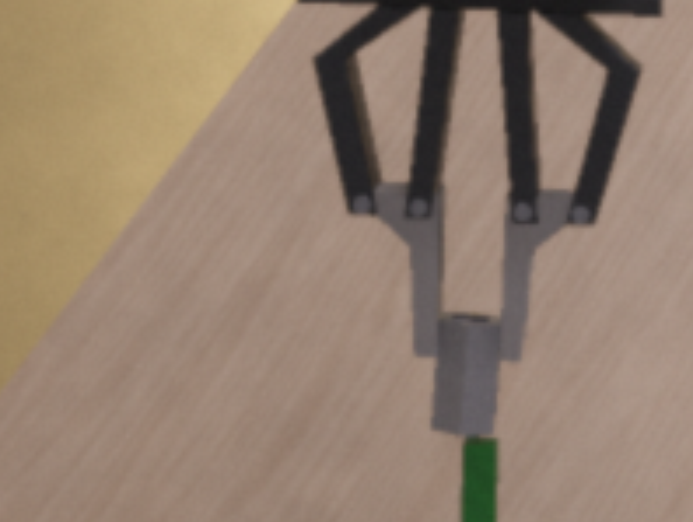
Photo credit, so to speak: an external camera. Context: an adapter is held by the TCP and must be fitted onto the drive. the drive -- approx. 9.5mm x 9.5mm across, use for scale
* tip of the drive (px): (481, 441)
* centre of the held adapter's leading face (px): (462, 428)
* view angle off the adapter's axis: 76.9 degrees
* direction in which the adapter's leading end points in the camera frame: [-0.08, 0.96, 0.26]
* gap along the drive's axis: 3 mm
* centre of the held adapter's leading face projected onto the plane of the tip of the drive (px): (462, 439)

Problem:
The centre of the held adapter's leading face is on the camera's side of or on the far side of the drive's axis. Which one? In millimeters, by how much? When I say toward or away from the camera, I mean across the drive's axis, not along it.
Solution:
Can't tell exactly from this view: probably between 3 mm to the camera's side and 14 mm to the far side. A closer look or another angle would help.

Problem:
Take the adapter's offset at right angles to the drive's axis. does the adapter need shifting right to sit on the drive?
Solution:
yes
